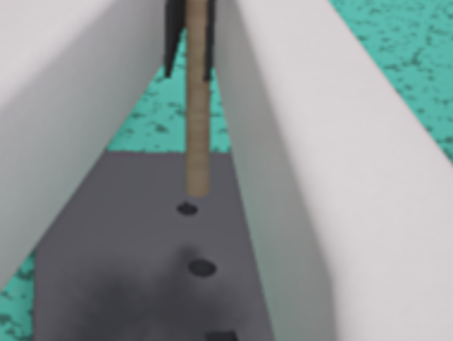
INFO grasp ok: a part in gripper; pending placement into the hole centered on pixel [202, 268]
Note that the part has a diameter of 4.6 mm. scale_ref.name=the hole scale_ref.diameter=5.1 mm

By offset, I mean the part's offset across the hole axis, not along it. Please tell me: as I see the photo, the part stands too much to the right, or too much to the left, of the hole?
Too much to the left
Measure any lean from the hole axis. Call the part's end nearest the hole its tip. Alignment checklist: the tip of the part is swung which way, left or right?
right
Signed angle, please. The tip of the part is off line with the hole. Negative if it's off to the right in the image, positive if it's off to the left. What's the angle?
-6°
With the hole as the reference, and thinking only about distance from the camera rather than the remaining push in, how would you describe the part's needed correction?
Closer to the camera
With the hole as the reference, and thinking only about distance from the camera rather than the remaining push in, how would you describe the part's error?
Further from the camera than the target
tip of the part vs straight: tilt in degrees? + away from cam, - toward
-3°
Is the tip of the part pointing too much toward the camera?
Yes
